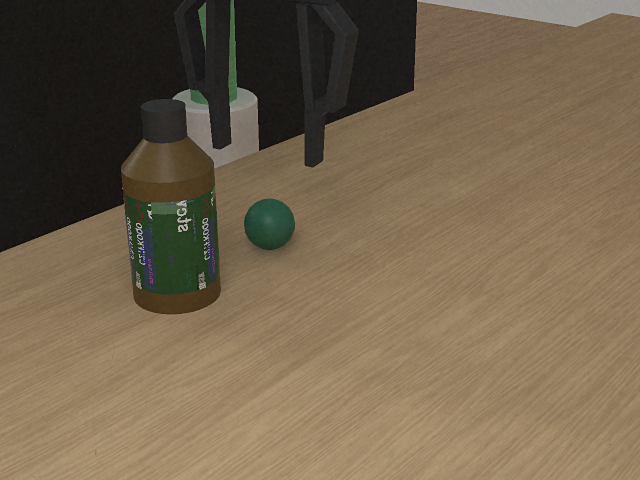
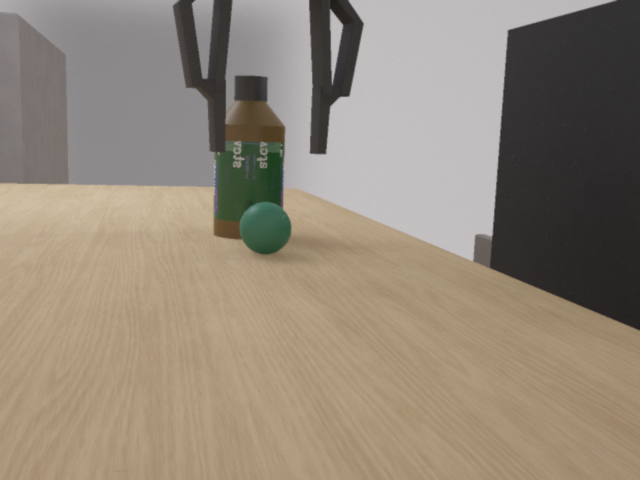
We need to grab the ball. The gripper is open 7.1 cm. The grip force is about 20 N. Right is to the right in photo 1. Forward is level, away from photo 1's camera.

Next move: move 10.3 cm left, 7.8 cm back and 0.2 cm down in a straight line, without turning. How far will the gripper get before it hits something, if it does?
About 7.4 cm
